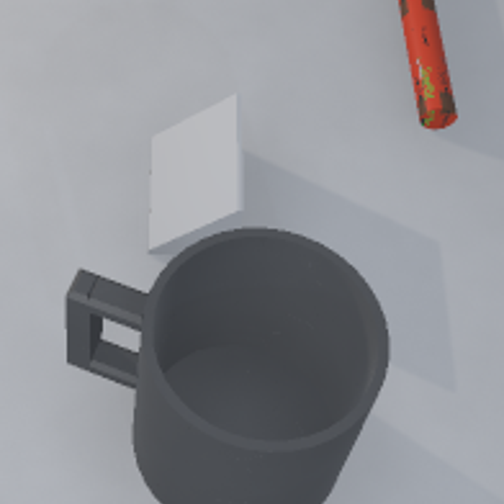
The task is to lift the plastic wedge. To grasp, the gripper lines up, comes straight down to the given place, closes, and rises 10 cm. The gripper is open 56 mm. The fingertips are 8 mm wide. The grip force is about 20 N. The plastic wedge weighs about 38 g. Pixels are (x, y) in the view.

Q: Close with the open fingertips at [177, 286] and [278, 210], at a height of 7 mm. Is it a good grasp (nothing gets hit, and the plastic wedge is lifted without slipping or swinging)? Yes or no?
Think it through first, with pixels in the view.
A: Way in: clear.
The fingers overlap it by 29 mm from their tips.
They meet a corner or a slope.
That's too steep for friction to hold.
Answer: No
